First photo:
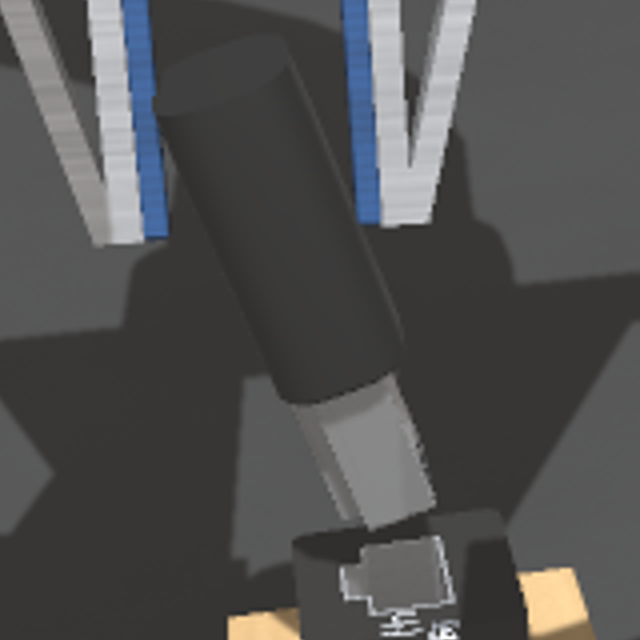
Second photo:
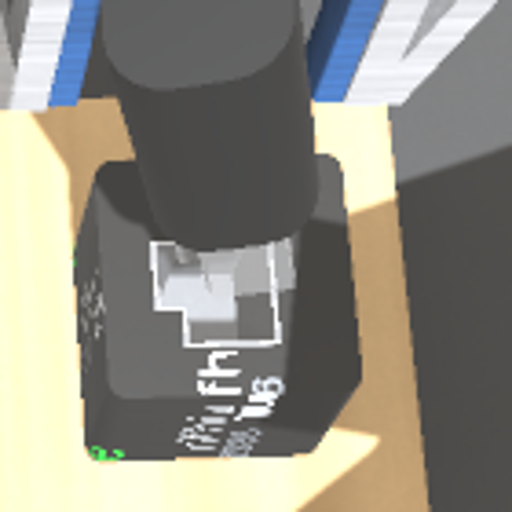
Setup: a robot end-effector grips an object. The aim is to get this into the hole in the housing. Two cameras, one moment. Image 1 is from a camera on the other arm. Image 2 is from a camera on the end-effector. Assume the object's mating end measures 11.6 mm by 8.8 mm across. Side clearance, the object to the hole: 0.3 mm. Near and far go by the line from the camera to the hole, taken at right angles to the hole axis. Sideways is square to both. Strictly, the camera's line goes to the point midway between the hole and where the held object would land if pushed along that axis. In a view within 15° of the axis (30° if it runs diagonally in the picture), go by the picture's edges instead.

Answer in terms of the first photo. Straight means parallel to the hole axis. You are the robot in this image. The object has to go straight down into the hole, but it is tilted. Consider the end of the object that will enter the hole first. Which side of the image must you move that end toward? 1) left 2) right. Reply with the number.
1
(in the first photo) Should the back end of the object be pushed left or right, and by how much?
Right, 15°
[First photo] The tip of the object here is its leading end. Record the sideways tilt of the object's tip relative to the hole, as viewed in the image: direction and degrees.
Right, 15°
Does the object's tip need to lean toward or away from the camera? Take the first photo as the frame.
It needs to lean toward the camera.
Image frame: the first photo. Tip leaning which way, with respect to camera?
Away from the camera.
